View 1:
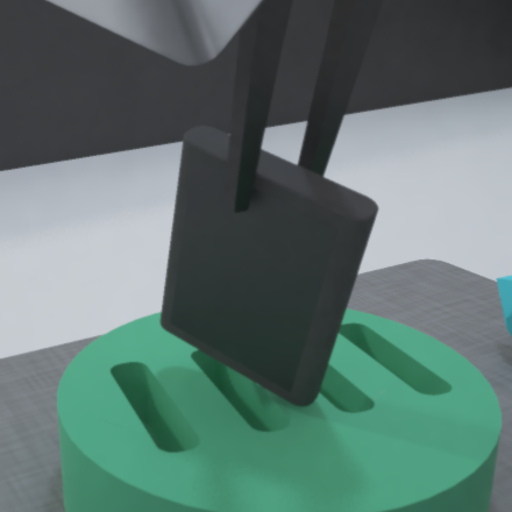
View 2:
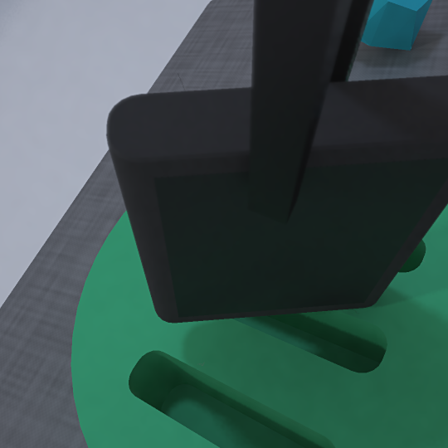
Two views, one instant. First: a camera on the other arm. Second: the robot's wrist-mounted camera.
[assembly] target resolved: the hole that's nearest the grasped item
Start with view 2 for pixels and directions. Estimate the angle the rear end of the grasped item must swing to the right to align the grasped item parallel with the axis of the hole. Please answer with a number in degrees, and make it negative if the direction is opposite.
-13

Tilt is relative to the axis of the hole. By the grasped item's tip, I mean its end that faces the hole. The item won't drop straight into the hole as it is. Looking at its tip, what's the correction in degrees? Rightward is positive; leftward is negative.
+13°

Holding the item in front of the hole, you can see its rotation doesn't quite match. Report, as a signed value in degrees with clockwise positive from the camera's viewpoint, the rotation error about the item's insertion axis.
-35 degrees

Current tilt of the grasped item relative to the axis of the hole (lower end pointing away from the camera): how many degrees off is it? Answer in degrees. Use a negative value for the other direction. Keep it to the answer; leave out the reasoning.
+16

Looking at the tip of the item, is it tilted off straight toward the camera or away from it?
Away

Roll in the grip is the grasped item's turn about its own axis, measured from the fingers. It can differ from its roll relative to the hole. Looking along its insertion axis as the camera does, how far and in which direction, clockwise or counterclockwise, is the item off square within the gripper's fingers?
It's 30° counterclockwise off square in the fingers.

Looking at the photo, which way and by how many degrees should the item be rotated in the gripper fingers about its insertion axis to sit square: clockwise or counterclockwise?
clockwise, 30°
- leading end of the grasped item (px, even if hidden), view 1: (236,356)
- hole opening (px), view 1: (236,385)
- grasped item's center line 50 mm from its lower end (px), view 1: (261,244)
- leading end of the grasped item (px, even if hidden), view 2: (267,292)
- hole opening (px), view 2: (277,312)
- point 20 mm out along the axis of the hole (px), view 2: (261,276)
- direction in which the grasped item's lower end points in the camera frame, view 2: [0.00, 0.56, 0.83]
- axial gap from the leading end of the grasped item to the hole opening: 11.5 mm
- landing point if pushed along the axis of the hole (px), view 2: (276,312)
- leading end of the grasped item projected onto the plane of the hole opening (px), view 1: (236,385)
